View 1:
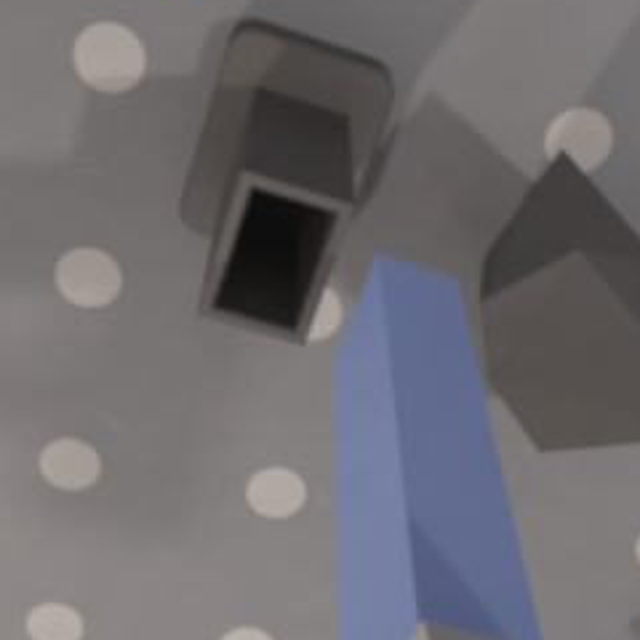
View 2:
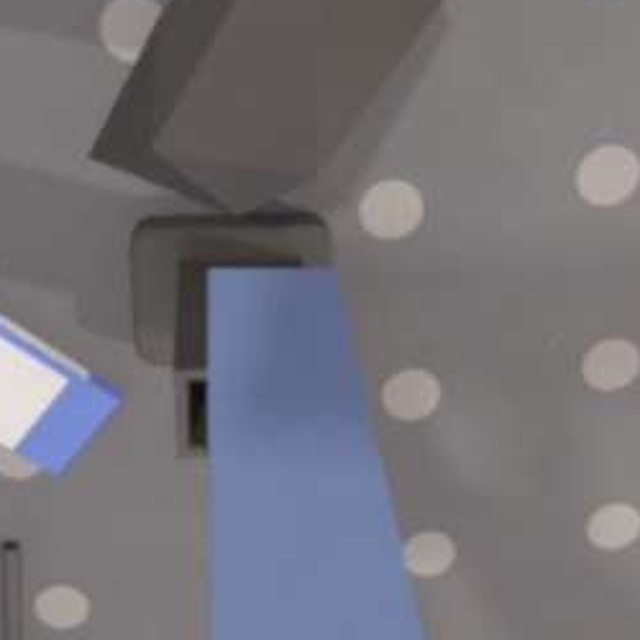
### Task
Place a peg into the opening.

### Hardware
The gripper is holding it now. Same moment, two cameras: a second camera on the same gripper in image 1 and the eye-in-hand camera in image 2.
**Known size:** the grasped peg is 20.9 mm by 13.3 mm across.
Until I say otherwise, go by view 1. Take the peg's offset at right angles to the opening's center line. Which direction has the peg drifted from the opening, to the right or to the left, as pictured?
It has drifted to the right.

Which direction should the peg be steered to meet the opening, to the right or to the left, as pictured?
It should be steered to the left.

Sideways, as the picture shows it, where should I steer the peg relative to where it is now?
Further left

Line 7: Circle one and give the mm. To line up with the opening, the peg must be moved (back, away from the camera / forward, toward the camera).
Forward, toward the camera, 11.0 mm

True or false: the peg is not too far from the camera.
False
